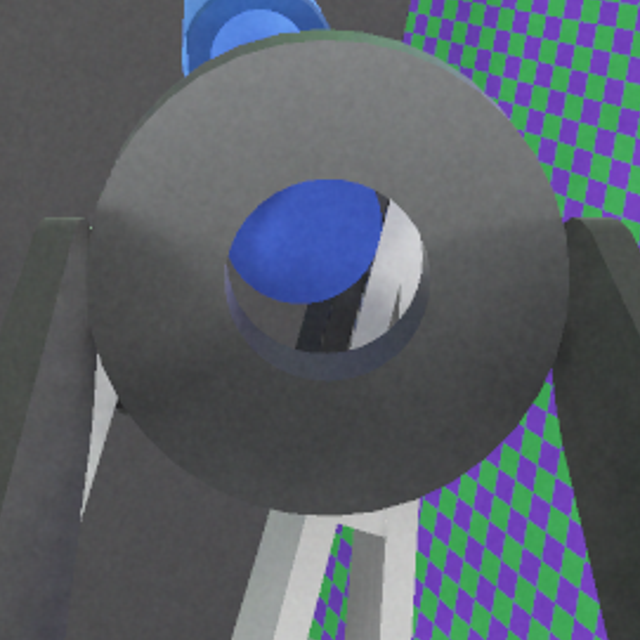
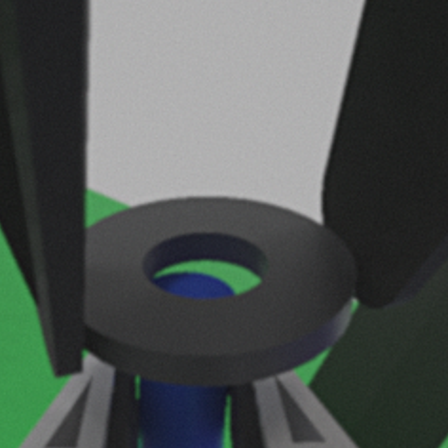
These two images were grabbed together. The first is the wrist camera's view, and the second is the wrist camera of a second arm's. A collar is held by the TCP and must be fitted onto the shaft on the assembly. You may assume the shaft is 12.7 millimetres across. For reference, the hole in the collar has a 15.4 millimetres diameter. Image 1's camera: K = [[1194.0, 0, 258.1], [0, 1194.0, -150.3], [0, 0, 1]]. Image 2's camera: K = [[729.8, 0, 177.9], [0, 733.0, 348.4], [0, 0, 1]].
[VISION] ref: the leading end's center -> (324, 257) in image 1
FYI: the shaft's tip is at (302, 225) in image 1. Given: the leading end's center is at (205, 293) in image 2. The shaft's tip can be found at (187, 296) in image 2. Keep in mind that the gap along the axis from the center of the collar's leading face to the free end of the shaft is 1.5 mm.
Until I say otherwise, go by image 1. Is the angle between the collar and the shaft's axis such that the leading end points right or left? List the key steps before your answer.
Leading end at (324, 257)
10 mm back along its center line: (332, 312)
If it were straight, that would be at (340, 312)
The difference has a component of 7.8 px left
At about 14.29 px/mm, that's 7.8 / 14.29 = 0.5 mm
Its back end leans asin(0.5 / 10) = 3° that way, so its leading end points right
Final answer: right
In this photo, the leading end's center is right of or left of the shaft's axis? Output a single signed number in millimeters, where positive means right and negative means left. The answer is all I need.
1.0
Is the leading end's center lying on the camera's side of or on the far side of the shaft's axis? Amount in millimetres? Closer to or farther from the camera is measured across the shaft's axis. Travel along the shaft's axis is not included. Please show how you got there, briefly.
Image 1: leading end at (324, 257), shaft at (302, 225)
Image 2: leading end at (205, 293), shaft at (187, 296)
Let g be the gap along the axis, d the offset away from image 1's camera, and s the offset to the right in image 1
s ≈ 1.0 mm
In image 1 it looks 2.8 mm out along the axis: 0.35 g + 0.94 d - 0.01 s = 2.8
In image 2 it looks 0.5 mm out along the axis: 0.84 g - 0.44 d + 0.31 s = 0.5
Solving: g = 1.5 mm, d = 2.4 mm
Final answer: far side, 2.4 mm
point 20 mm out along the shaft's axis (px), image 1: (331, 338)
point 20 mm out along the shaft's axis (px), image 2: (193, 145)
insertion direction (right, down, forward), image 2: [-0.03, 0.80, 0.60]
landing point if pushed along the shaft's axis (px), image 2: (204, 303)
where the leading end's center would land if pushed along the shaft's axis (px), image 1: (322, 250)
